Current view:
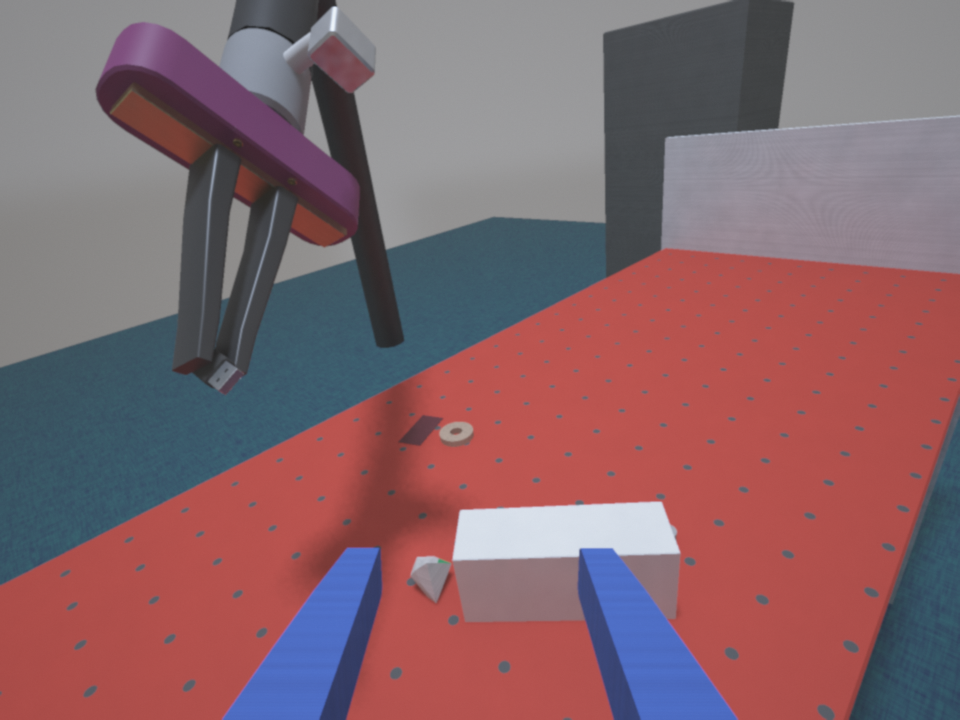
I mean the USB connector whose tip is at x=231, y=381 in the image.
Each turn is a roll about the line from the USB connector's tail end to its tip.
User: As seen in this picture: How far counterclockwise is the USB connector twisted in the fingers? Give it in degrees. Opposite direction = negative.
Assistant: -15
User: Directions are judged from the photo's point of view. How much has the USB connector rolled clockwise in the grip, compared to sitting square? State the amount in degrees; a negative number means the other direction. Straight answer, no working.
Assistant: 15
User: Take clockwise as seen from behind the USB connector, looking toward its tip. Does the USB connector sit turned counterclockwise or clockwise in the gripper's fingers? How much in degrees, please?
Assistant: 15° counterclockwise
